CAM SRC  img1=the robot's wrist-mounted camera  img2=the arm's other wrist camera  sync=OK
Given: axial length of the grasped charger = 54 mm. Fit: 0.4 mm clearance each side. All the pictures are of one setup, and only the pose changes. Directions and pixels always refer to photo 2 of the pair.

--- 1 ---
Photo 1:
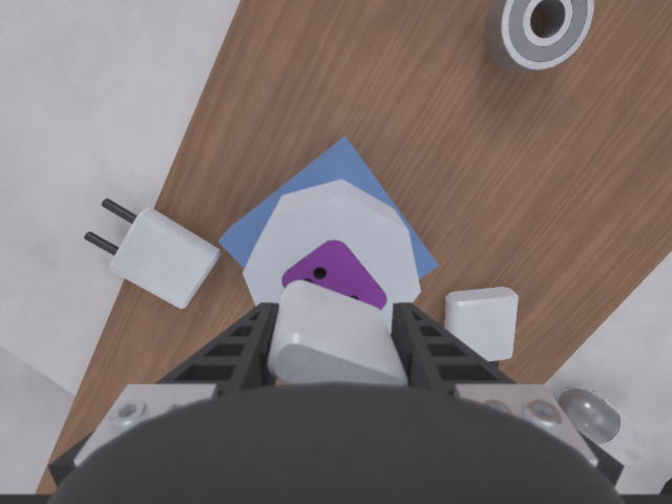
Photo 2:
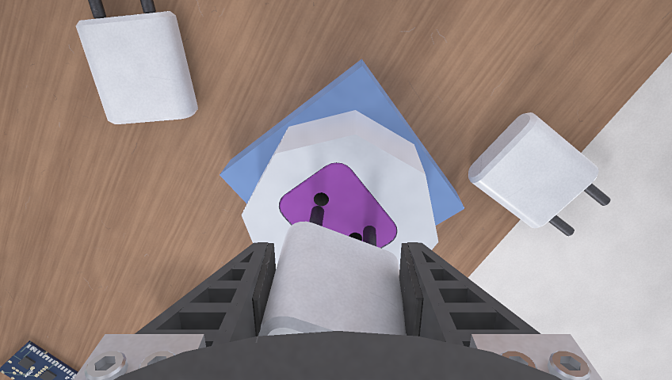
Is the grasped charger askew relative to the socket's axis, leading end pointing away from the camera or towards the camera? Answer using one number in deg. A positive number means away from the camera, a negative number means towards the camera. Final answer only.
-5
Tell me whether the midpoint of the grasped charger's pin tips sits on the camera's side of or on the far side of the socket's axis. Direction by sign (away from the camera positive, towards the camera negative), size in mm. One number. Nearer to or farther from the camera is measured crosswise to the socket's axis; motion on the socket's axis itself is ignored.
-0.1
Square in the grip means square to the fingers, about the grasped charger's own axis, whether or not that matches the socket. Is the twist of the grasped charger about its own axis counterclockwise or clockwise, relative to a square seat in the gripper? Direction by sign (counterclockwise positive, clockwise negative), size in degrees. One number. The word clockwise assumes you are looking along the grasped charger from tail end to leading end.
-23

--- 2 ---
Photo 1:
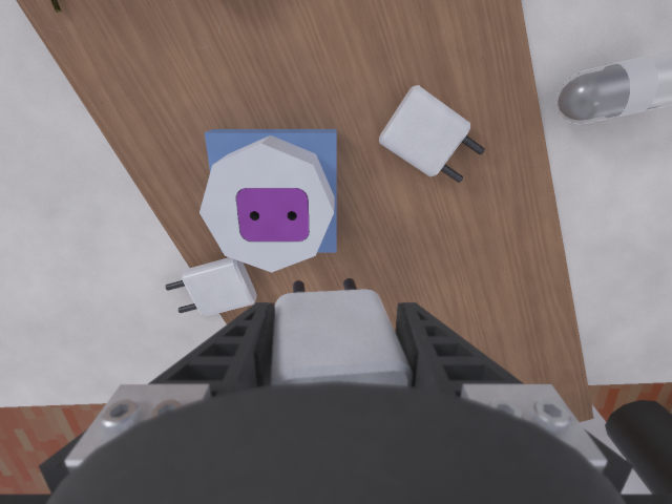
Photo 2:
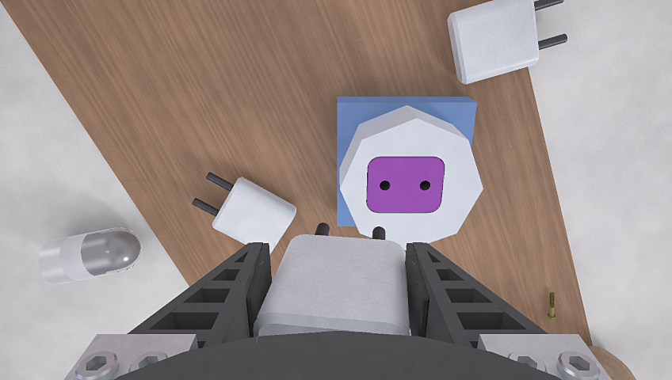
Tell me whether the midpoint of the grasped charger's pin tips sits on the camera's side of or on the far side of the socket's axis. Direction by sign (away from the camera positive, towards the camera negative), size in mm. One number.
-13.8
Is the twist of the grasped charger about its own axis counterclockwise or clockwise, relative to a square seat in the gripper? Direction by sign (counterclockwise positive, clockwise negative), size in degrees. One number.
-1
